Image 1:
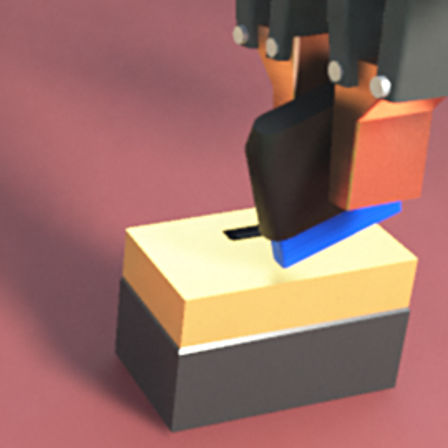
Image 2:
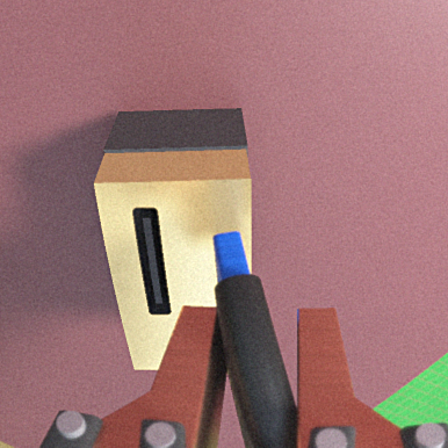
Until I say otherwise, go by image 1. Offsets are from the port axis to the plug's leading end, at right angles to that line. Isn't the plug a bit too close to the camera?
Yes
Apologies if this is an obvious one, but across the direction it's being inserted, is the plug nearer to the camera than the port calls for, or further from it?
nearer
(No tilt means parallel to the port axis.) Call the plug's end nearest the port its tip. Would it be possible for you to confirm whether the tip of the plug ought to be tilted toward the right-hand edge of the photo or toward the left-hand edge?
It ought to be tilted toward the left-hand edge.
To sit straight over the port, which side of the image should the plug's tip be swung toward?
Left
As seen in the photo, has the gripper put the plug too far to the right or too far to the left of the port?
It has put it too far to the right.
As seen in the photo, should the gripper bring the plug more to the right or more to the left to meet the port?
It should bring it more to the left.
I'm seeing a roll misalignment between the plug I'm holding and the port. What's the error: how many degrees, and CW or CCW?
2.5° CCW
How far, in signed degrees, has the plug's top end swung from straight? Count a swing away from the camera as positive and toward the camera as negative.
-17.3°
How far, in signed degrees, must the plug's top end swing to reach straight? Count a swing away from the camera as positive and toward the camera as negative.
+17.3°
